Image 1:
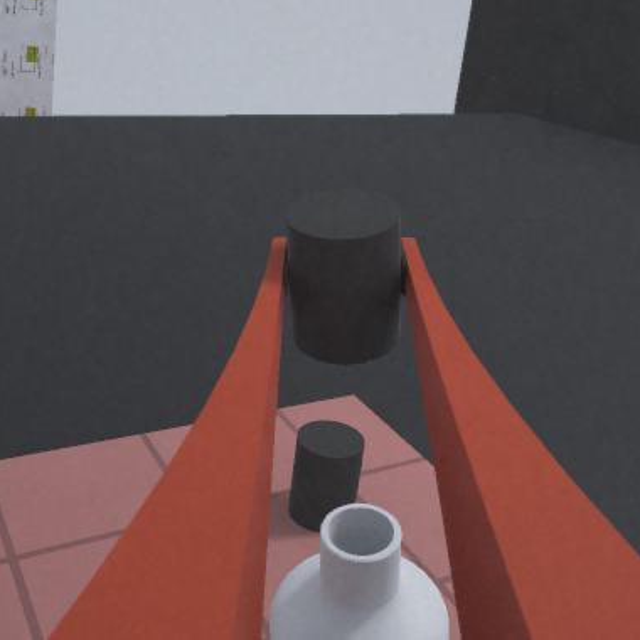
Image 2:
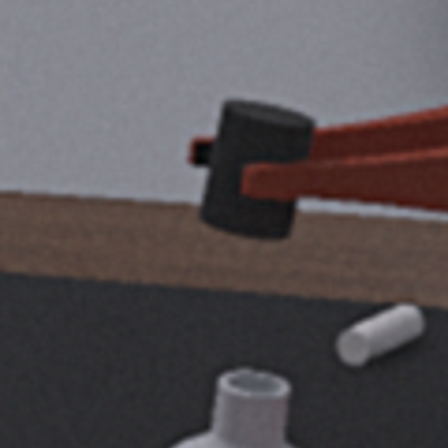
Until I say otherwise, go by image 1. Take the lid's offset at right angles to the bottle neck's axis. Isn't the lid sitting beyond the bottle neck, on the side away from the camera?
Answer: Yes
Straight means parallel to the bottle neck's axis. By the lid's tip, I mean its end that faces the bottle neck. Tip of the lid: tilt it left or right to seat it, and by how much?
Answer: Left by 2°
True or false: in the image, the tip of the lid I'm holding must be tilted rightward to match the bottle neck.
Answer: False
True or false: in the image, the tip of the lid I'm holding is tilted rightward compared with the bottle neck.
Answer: True
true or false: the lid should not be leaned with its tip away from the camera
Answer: true
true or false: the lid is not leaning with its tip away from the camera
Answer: false
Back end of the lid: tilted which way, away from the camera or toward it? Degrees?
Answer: Toward the camera, 4°
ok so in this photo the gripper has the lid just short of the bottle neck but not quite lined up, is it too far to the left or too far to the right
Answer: too far to the left
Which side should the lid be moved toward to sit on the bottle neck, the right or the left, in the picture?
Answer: right
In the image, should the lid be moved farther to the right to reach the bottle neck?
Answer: Yes
